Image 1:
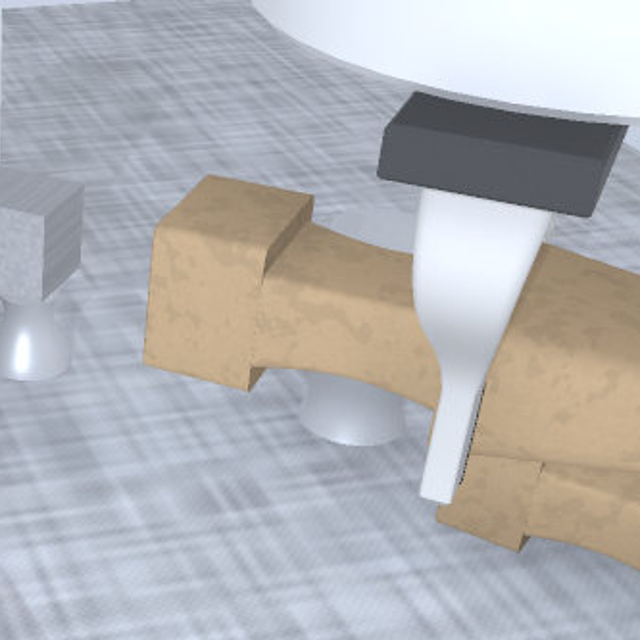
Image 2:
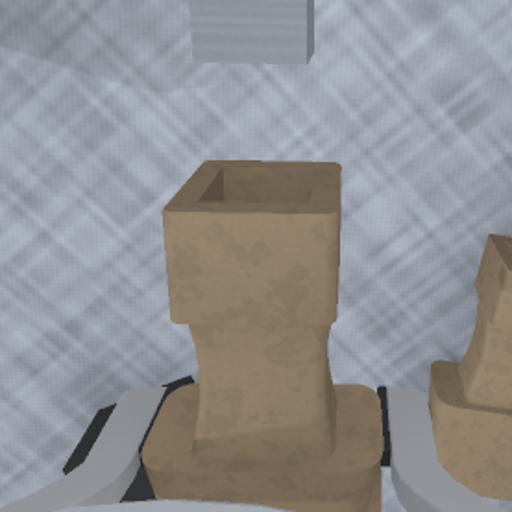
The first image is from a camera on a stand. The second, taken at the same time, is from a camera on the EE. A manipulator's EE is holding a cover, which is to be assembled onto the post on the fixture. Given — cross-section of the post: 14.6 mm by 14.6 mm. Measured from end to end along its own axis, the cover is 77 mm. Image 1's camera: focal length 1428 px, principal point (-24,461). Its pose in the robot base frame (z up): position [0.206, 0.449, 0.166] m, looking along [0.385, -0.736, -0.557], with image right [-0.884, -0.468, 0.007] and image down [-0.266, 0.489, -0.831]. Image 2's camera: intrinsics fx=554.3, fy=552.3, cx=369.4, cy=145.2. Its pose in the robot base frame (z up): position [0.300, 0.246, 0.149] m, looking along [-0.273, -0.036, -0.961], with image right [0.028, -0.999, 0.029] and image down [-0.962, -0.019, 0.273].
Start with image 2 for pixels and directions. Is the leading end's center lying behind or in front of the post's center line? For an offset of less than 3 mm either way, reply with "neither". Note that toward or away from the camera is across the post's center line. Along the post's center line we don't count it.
neither

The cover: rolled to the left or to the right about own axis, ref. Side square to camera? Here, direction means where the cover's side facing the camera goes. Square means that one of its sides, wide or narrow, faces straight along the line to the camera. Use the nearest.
Left
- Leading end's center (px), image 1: (176,268)
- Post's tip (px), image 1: (63,242)
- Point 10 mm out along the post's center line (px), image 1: (121,256)
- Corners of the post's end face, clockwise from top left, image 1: (44,216), (84,183), (80,266), (41,302)
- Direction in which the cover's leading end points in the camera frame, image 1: [-0.88, -0.27, 0.39]
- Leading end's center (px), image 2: (262,183)
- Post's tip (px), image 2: (259,56)
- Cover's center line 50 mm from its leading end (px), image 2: (269,451)
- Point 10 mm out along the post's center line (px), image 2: (261,125)
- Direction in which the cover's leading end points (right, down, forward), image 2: [0.03, -0.96, -0.27]
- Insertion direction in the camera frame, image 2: [0.03, -0.96, -0.27]
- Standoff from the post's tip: 0.0191 m
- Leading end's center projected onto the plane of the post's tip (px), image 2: (259,56)
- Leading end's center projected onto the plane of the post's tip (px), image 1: (63,242)
